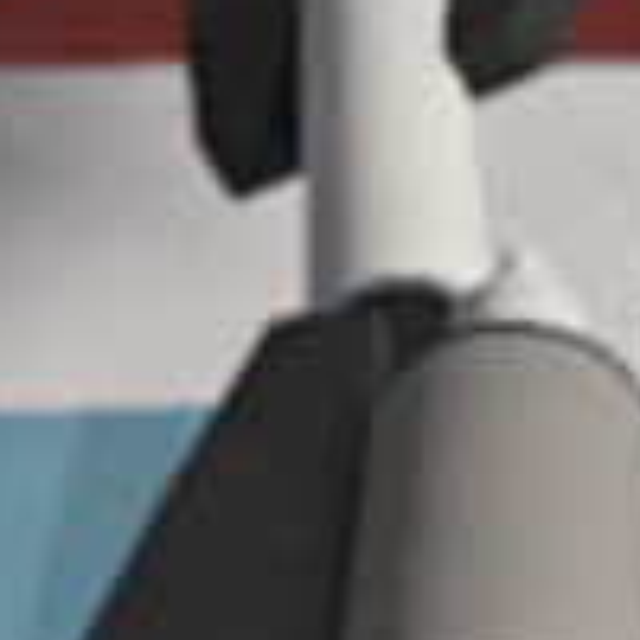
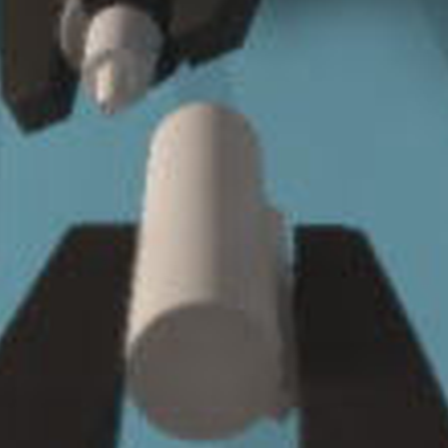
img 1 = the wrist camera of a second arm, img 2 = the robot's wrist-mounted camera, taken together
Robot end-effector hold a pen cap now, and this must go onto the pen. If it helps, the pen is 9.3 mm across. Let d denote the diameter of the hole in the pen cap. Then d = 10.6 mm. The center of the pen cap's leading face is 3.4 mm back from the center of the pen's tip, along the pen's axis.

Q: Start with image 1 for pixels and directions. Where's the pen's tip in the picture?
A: [520, 264]

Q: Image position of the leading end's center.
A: [399, 341]

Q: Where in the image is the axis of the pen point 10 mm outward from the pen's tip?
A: [523, 182]

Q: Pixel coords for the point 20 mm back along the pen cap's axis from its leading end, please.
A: [388, 152]

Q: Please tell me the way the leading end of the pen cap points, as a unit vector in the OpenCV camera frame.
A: [0.11, 0.51, -0.85]

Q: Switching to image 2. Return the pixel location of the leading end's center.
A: [206, 154]

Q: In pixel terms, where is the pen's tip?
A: [110, 107]

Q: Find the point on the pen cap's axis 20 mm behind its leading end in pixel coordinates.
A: [205, 229]

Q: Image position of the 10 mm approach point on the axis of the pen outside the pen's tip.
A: [101, 154]

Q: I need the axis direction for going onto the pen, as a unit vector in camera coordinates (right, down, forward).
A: [0.01, -0.38, 0.92]

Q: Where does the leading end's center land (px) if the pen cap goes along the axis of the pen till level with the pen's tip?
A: [207, 138]

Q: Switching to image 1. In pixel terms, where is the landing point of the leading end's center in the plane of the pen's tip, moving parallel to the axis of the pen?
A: [395, 371]

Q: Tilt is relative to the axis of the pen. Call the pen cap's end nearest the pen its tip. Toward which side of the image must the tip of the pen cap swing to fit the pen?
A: Left

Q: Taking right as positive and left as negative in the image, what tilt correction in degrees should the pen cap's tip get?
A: -7°

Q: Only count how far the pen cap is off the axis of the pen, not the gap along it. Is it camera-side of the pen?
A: No.

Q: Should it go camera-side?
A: Yes.

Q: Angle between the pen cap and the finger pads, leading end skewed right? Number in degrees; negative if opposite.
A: 2

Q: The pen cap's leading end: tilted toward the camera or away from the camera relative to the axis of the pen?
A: away

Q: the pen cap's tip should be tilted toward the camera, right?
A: yes

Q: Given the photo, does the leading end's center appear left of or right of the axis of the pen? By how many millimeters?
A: 8 mm left

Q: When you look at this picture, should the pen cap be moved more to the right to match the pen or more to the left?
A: right

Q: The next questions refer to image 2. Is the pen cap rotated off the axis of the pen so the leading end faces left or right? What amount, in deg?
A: 1 deg left
